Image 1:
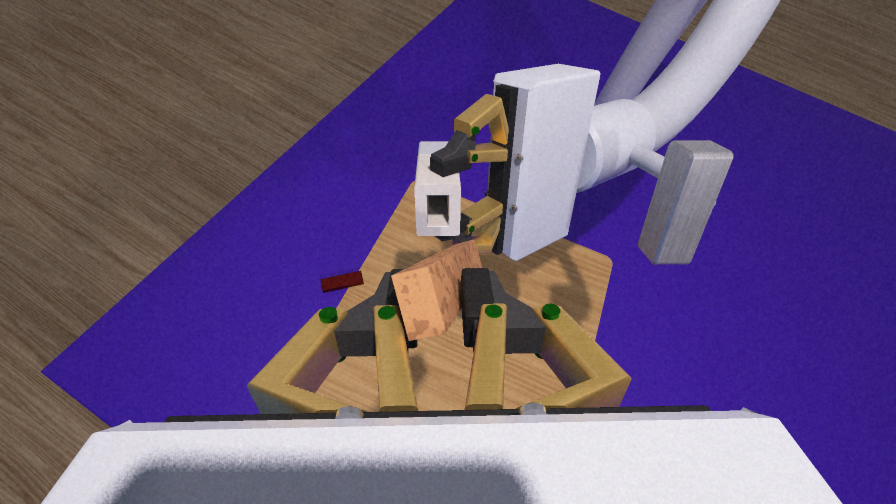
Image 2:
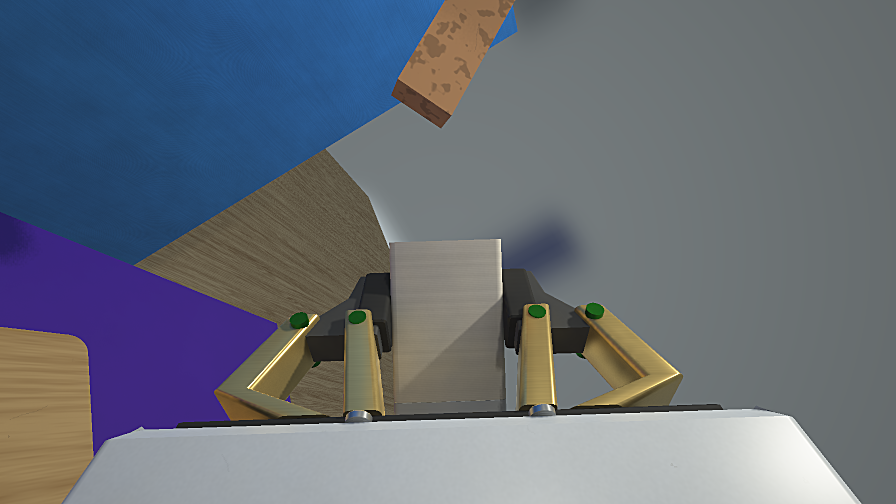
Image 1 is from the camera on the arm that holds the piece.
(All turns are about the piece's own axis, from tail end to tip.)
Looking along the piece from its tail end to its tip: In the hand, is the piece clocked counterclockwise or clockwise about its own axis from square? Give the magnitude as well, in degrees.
Counterclockwise, 14°

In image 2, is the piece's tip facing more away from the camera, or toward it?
Toward

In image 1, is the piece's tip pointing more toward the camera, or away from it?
Away
